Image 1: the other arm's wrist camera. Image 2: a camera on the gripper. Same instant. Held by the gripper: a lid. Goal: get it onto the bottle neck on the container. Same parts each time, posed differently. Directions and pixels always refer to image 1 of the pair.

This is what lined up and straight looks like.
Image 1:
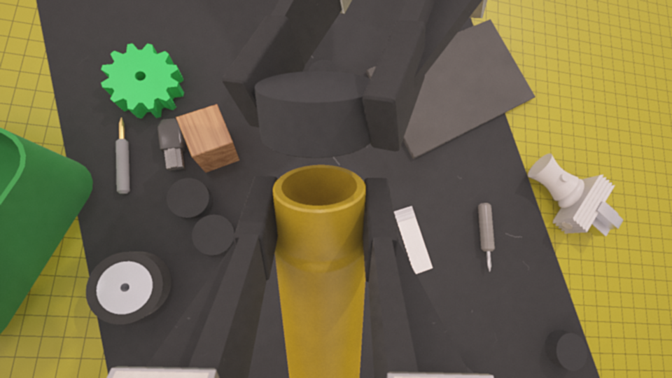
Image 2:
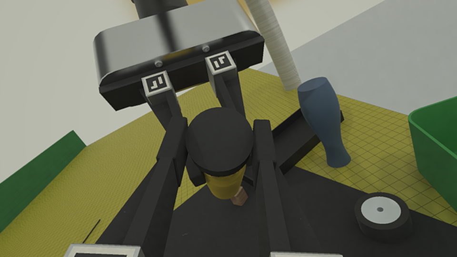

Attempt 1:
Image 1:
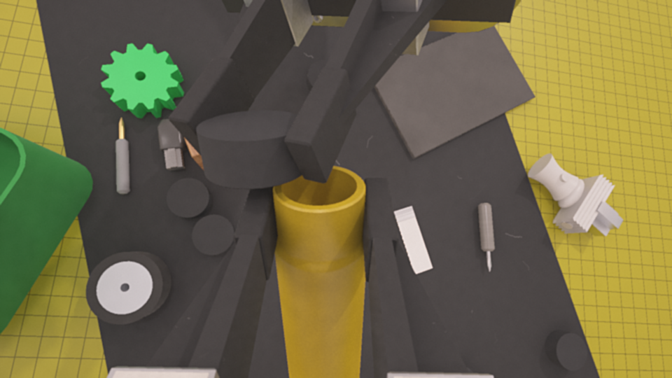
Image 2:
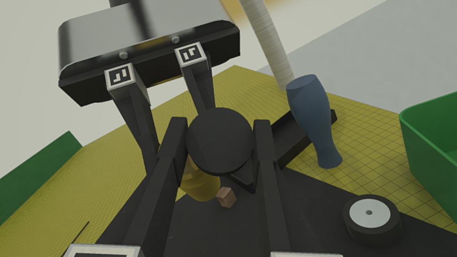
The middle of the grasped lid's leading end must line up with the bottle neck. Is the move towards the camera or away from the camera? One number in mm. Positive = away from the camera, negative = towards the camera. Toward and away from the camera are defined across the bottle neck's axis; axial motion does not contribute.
-7.0
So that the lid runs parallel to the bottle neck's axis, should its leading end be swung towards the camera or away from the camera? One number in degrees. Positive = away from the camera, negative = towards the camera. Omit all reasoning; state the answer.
4
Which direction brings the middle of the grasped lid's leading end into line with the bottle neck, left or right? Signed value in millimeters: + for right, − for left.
17.3
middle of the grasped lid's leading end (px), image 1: [258, 166]
